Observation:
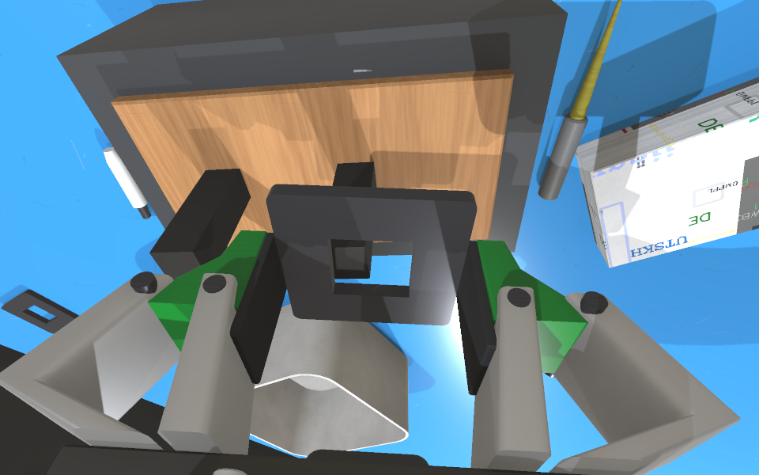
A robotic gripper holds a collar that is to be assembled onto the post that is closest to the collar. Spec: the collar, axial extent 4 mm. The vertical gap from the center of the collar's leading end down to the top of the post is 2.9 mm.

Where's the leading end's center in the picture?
(371, 258)
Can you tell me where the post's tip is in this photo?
(344, 263)
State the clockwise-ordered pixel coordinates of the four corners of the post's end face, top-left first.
(317, 248), (365, 246), (369, 278), (326, 279)
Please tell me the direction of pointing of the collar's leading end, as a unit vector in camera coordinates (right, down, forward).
[0.05, -0.69, 0.73]
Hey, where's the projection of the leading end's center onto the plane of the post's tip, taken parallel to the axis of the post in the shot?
(372, 251)
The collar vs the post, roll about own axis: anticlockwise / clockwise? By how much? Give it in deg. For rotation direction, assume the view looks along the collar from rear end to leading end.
Clockwise, 5.6°
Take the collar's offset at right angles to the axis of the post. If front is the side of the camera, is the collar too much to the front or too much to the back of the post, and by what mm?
Too much to the front, 7 mm.
